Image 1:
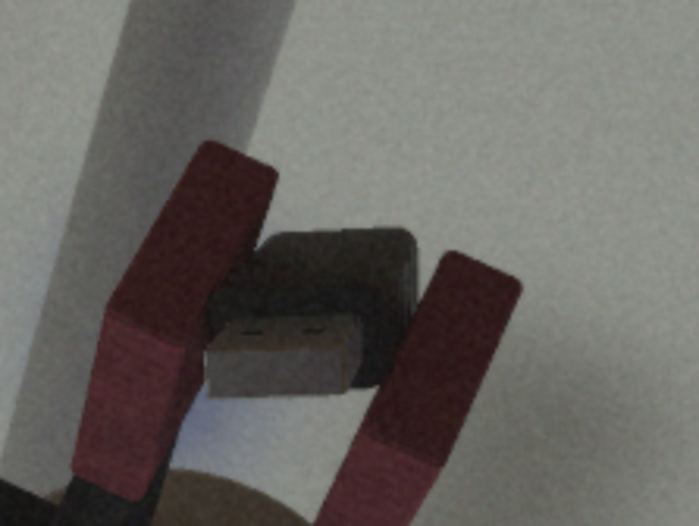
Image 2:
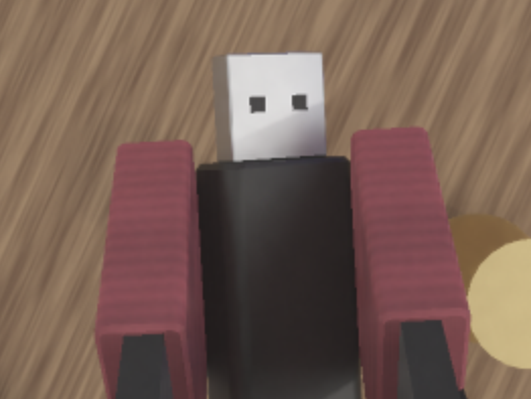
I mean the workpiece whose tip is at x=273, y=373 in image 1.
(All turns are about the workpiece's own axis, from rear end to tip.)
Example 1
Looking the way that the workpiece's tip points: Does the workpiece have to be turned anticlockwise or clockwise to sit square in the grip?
Anticlockwise

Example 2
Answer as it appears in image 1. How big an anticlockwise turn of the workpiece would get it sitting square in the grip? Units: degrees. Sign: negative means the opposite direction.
-27

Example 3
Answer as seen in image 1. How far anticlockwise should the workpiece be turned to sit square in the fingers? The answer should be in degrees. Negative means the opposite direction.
-27

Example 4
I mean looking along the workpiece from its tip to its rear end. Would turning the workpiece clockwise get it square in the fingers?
Yes
